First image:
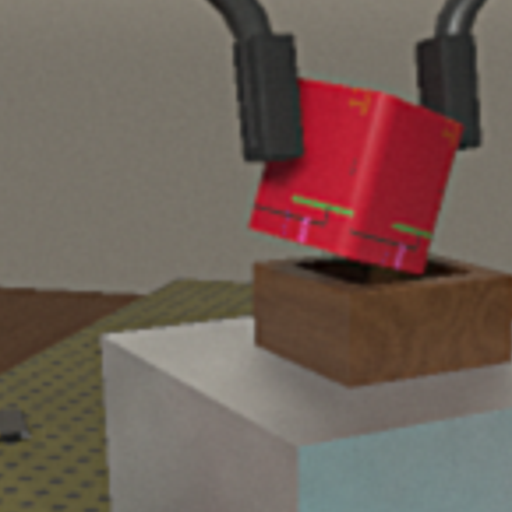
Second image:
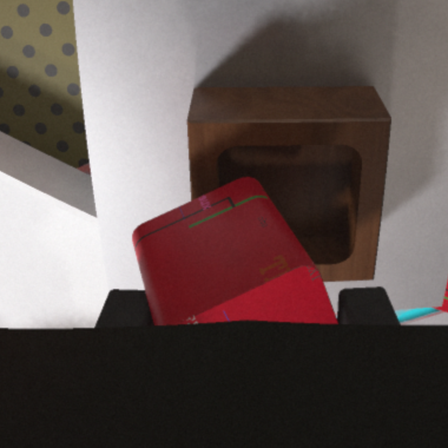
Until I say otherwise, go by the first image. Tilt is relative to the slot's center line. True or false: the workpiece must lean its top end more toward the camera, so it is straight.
True
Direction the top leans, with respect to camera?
Away from the camera.
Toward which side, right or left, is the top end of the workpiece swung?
right
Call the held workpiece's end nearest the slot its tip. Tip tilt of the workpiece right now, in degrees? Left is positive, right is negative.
+14.5°
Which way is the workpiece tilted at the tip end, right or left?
Left
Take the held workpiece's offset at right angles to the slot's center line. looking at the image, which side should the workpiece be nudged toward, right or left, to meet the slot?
right
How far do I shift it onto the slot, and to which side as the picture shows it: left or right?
8 mm to the right
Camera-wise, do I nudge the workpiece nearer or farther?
farther
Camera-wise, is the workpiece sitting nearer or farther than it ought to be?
nearer
